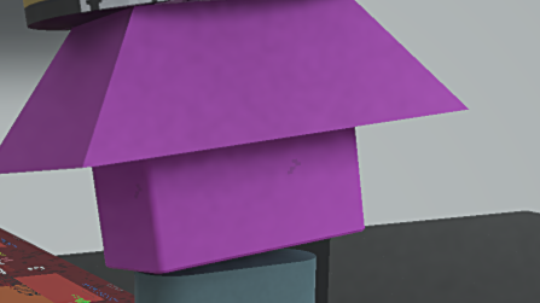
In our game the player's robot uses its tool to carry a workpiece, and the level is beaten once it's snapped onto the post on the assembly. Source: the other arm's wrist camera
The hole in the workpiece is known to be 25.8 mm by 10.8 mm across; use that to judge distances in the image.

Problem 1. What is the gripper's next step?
Tilt the workpiece's back end 8° right and 4° towards the camera, pivoting on its bottom. Shift the workpiece 1.1 mm left and 2.2 mm away from the camera. Then guide it straight on.
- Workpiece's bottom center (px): (236, 249)
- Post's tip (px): (227, 261)
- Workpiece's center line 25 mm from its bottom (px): (210, 28)
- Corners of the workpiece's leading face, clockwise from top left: (103, 267), (300, 228), (368, 230), (159, 274)
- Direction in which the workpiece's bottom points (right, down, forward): [0.13, 0.97, 0.20]
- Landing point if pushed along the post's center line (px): (236, 265)
